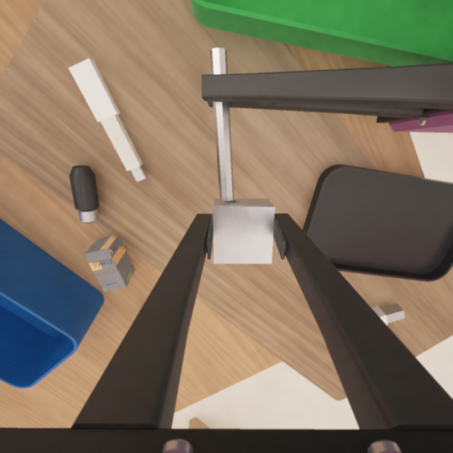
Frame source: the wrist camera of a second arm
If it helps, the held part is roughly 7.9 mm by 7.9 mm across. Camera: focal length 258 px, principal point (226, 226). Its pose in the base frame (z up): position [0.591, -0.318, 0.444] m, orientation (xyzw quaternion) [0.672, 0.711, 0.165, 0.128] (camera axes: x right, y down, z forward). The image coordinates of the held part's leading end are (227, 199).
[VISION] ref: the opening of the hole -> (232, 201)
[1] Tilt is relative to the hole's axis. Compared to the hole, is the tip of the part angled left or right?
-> Right.
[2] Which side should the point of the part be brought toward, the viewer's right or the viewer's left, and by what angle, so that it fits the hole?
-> The viewer's left, 3°
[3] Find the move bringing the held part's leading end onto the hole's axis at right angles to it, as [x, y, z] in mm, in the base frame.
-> [-0.1, 3.4, -0.7]
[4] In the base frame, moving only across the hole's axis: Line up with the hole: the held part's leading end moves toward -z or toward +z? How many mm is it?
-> Unclear from this view: probably between 5 mm -z and 7 mm +z. A closer look or another angle would help.
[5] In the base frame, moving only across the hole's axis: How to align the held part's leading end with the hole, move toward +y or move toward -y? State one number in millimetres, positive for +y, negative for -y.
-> 3
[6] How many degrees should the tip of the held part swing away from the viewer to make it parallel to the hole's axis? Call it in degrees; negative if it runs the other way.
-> -2
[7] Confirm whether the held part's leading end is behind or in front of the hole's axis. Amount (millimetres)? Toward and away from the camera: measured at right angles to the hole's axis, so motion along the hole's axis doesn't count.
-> Can't tell exactly from this view: probably between 3 mm in front and 9 mm behind. I'd look again from closer, or from another side.
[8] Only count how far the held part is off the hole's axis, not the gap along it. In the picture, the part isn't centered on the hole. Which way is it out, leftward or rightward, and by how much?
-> Leftward, 3 mm
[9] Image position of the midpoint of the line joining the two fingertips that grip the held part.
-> (206, 92)
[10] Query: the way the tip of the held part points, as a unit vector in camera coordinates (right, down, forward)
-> [0.06, 0.94, 0.33]
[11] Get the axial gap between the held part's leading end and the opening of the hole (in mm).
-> 1 mm
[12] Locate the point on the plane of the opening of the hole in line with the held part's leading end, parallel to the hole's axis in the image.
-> (227, 201)
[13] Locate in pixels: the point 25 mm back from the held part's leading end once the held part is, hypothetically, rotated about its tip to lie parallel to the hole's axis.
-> (226, 155)
